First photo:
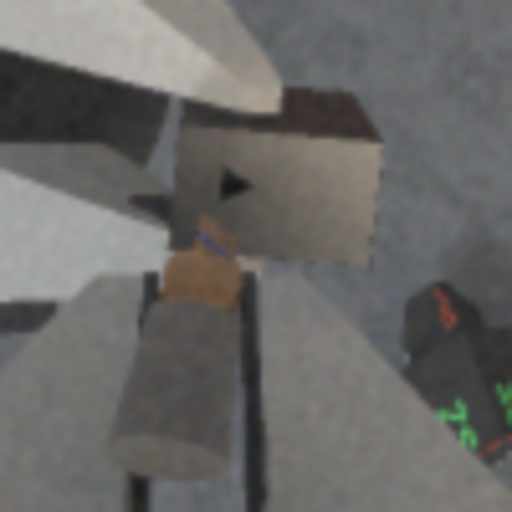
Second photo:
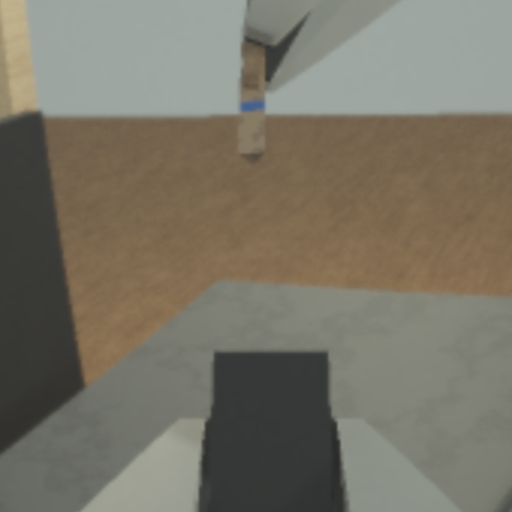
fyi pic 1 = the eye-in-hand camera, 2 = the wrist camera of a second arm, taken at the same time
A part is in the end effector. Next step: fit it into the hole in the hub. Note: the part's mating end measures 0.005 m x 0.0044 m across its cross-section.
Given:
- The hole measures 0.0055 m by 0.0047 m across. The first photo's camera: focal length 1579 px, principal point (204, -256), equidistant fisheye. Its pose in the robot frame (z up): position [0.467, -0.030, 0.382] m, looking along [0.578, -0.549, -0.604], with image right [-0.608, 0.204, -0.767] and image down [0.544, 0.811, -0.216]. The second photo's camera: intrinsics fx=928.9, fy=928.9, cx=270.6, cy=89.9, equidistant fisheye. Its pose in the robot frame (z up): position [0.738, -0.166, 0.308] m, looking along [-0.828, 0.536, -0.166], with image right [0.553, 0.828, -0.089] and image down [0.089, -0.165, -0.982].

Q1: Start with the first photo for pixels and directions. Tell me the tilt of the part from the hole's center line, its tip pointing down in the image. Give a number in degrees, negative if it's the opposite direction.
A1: +1
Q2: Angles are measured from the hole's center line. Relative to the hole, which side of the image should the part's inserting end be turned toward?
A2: Left
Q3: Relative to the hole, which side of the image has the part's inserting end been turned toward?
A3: Right
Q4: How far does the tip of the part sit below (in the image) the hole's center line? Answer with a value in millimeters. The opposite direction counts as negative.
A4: -2.6
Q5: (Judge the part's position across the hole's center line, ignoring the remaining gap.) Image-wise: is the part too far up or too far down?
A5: Too far up
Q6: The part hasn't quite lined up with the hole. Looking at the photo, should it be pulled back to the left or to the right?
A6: It should be pulled back to the right.
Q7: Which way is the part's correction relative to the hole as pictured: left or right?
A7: Right
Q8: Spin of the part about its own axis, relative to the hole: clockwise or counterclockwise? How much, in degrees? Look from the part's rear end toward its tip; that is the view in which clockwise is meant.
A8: Hard to tell from this view: somewhere between 26 degrees clockwise and 7 degrees counterclockwise. I'd look again from closer, or from another side.
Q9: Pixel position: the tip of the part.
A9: (211, 235)
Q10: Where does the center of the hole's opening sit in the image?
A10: (232, 184)
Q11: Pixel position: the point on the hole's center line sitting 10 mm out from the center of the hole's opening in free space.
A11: (233, 199)
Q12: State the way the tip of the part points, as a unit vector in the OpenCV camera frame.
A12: [0.05, 0.09, 0.99]
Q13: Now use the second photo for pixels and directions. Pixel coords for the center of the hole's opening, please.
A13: (264, 371)
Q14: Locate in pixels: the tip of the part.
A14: (252, 157)
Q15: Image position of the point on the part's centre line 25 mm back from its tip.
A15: (253, 56)
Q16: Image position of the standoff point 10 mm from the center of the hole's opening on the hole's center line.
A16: (264, 318)
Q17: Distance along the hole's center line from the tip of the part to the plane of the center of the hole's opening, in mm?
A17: 42.1 mm
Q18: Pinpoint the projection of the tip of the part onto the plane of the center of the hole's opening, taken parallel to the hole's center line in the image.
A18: (249, 363)
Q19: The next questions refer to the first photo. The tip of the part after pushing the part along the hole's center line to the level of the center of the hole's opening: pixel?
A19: (212, 166)
